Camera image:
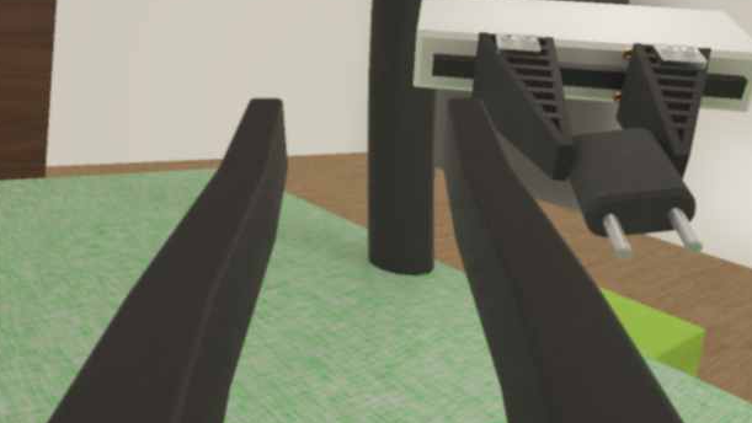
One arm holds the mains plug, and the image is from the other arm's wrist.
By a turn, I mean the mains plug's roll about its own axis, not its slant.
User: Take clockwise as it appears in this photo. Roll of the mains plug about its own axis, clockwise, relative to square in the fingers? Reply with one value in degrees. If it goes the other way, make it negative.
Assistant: -11.8
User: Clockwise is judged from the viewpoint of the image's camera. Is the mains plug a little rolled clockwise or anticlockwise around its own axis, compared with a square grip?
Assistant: Anticlockwise
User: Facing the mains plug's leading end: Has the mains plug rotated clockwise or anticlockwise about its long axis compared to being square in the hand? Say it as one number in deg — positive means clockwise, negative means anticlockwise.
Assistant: -11.8
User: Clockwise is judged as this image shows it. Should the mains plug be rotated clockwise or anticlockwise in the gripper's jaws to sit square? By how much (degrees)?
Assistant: Clockwise, 11.8 degrees
